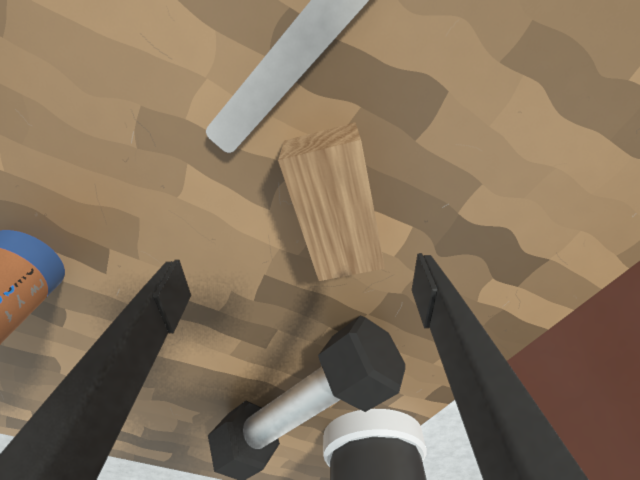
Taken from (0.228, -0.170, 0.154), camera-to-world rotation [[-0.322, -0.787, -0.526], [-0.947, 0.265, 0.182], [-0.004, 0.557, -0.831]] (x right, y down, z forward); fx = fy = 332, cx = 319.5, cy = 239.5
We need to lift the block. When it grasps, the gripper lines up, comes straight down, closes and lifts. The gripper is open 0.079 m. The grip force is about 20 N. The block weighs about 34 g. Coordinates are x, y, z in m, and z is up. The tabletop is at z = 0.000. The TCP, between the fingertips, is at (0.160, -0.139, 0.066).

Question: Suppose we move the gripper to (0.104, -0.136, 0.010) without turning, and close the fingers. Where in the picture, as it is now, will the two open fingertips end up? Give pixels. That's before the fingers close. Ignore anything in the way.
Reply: (266, 287) and (403, 284)

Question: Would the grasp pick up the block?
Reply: No.

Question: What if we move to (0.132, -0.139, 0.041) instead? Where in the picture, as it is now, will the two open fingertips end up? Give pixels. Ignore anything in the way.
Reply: (236, 287) and (410, 283)

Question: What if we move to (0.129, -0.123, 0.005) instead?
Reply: (227, 254) and (369, 250)

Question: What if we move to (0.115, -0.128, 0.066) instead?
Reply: (220, 360) and (406, 357)

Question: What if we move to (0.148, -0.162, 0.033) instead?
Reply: (272, 235) and (454, 231)
